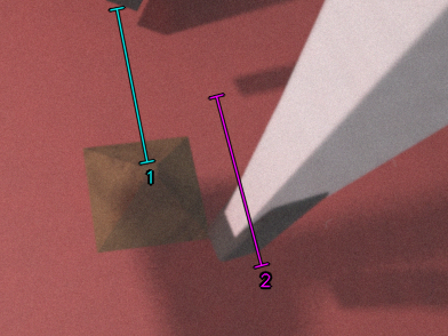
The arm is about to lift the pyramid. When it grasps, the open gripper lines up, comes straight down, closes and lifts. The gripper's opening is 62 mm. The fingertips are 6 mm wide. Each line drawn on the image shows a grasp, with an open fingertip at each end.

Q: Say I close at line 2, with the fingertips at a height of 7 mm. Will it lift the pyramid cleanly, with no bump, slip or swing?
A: No.
